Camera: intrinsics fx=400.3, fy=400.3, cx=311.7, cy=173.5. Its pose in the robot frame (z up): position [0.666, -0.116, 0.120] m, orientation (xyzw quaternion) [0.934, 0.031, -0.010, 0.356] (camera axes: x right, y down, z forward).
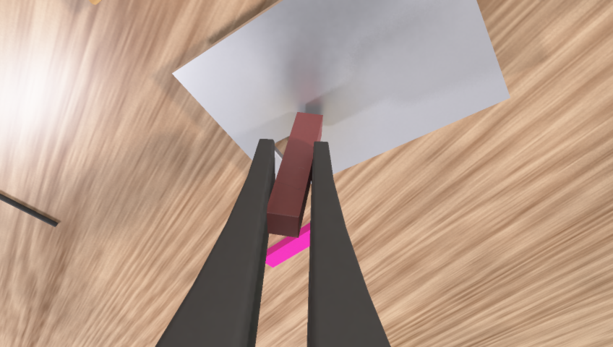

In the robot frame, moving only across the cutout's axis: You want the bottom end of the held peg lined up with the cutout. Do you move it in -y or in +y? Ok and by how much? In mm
-y, 13.1 mm
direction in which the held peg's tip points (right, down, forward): [0.15, -0.67, 0.72]
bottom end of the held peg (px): (309,123)

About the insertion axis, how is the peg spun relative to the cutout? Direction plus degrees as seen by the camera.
CW 34.7°

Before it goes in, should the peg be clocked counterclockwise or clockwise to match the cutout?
counterclockwise

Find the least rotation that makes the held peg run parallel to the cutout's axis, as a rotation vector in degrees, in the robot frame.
[-2, 6, 0]
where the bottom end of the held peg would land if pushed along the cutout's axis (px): (310,119)

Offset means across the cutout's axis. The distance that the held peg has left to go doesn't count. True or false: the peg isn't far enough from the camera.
True

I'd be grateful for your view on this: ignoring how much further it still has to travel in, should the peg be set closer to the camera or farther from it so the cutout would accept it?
farther
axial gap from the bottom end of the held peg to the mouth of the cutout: 2.5 mm

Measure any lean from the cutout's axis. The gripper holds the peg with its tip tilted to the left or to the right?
The tip is tilted to the right.

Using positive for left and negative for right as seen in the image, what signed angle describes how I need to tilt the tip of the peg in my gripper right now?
6.3°

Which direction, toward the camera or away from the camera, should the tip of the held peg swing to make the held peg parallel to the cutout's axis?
away

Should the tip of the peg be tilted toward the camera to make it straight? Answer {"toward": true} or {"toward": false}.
{"toward": false}
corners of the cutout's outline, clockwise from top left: (270,146), (290,136), (304,153), (284,162)
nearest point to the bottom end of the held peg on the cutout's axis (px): (286,154)

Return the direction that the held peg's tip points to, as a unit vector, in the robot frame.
[0.11, 0.03, -0.99]

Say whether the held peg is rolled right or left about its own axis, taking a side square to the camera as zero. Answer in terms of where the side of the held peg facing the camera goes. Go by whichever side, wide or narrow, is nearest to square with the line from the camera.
left

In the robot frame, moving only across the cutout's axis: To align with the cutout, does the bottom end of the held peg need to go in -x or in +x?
-x
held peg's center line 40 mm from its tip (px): (284,218)
